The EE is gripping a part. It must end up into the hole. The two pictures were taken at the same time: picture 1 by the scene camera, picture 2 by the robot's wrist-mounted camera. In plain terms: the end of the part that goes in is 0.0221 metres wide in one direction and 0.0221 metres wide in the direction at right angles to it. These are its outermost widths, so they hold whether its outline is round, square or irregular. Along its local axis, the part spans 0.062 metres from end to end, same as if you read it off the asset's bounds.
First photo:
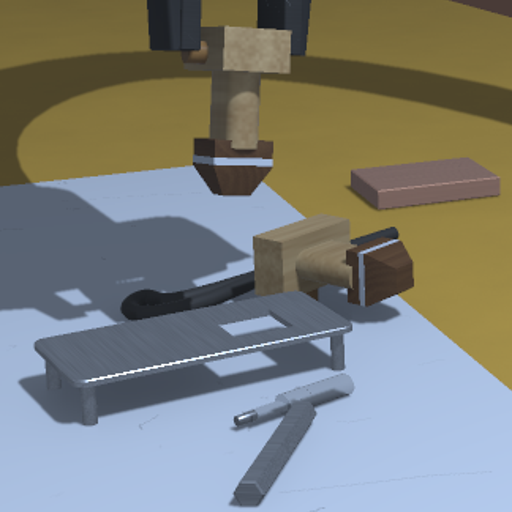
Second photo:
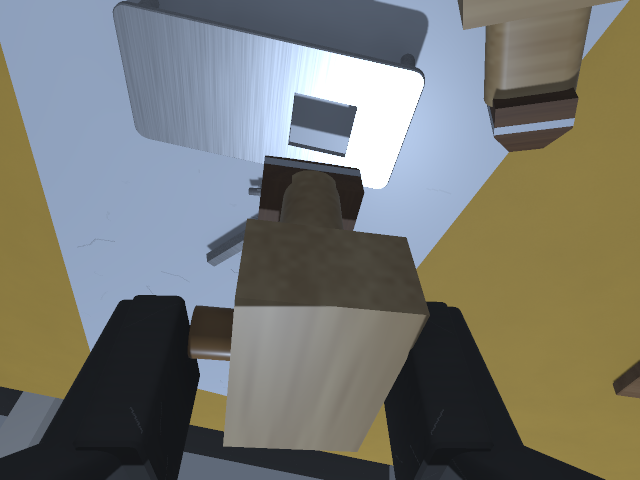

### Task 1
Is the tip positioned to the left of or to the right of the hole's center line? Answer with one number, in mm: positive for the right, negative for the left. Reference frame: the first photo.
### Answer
-5.3
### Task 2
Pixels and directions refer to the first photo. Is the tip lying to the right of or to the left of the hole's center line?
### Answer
left
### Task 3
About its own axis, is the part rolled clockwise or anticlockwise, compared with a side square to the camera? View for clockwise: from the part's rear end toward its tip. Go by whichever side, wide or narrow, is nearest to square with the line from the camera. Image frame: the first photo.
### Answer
anticlockwise
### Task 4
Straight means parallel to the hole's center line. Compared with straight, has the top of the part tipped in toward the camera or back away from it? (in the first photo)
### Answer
It has tipped 12 degrees back away from the camera.
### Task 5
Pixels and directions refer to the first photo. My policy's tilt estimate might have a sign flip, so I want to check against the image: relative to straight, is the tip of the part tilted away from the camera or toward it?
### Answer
The tip is tilted toward the camera.
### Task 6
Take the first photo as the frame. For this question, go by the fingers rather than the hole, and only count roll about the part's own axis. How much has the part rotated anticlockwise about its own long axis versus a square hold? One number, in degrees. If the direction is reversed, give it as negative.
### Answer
-7
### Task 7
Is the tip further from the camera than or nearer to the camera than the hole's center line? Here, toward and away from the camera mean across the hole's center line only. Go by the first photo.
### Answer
further
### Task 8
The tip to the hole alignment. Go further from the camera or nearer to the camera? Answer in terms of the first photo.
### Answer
nearer
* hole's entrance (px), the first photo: (253, 323)
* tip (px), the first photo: (231, 195)
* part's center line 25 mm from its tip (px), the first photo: (234, 128)
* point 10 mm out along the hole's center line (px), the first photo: (251, 298)
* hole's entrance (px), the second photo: (321, 126)
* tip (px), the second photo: (305, 177)
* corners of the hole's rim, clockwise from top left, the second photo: (294, 92), (357, 106), (344, 157), (288, 144)
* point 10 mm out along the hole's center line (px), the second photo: (317, 142)
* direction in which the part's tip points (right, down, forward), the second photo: [-0.04, -0.65, 0.76]
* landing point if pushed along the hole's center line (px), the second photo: (328, 90)
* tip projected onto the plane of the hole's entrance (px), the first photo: (237, 312)
